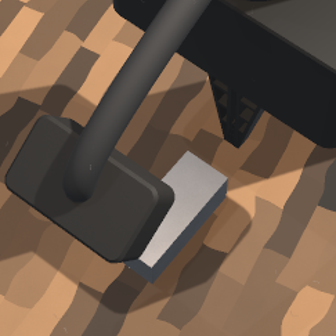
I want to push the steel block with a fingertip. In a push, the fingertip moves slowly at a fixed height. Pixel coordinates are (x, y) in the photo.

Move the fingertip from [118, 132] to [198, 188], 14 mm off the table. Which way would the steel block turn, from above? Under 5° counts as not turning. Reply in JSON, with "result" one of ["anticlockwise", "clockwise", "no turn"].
{"result": "clockwise"}
